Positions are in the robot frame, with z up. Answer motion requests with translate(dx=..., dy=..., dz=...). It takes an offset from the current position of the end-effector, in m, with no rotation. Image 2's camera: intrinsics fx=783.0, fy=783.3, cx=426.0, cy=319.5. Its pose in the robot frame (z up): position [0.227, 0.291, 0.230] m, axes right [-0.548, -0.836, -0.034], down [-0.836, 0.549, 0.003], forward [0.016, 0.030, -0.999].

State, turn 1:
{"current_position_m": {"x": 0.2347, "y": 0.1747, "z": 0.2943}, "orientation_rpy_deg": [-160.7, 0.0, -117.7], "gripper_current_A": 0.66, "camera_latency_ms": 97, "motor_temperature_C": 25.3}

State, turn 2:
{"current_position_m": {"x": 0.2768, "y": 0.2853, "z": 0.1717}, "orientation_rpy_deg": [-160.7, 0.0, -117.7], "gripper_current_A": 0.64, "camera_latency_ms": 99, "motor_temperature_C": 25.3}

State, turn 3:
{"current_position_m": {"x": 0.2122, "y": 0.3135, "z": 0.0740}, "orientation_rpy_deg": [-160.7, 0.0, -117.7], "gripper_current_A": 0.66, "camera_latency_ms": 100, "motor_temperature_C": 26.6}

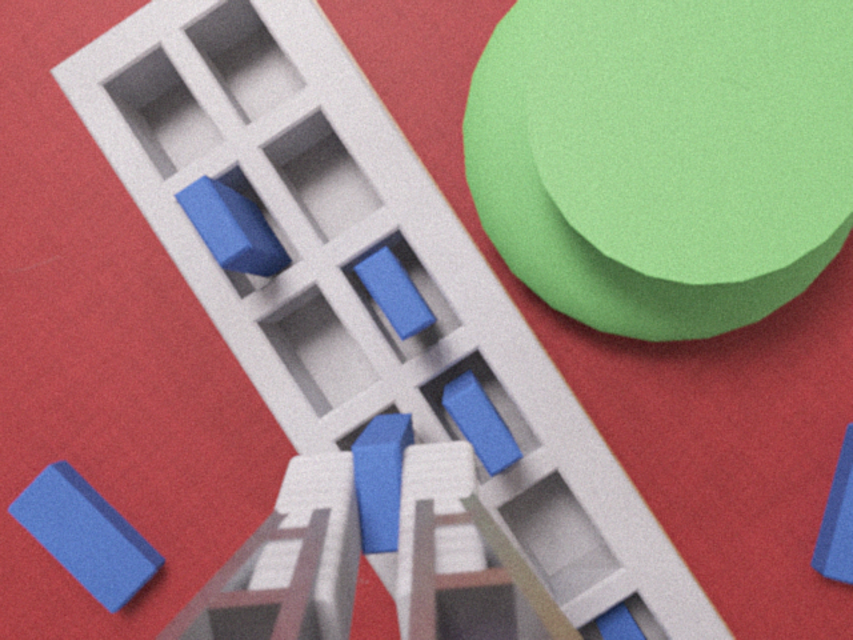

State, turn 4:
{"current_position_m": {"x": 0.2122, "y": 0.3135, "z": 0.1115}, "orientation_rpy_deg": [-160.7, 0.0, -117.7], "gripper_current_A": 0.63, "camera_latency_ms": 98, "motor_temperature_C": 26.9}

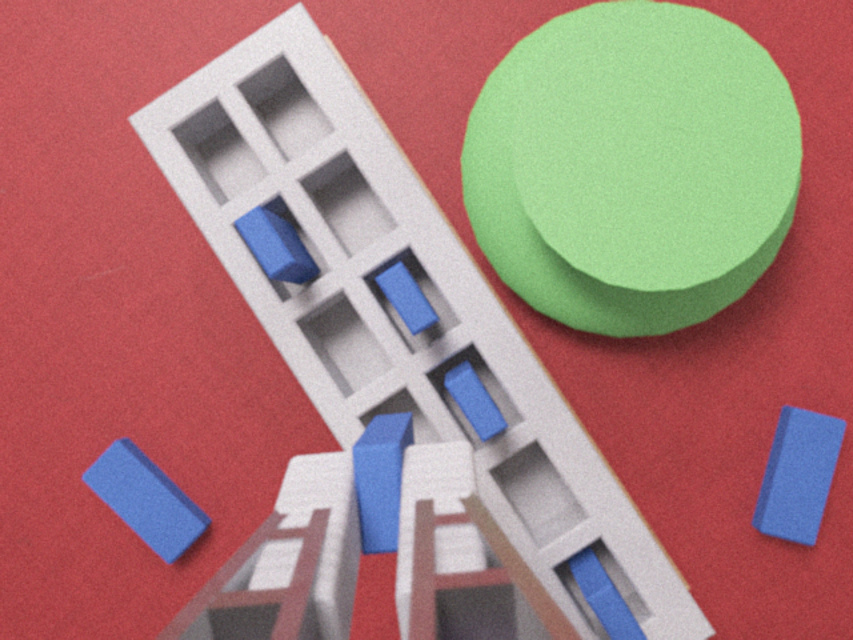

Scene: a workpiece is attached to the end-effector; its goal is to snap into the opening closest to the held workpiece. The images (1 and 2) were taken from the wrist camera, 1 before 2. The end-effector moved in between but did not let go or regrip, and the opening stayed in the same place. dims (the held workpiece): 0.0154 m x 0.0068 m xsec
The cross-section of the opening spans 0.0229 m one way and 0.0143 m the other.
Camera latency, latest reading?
98 ms
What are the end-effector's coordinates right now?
{"x": 0.2122, "y": 0.3135, "z": 0.1115}
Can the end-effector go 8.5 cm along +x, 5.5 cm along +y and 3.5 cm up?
translate(dx=0.0850, dy=0.0550, dz=0.0350)
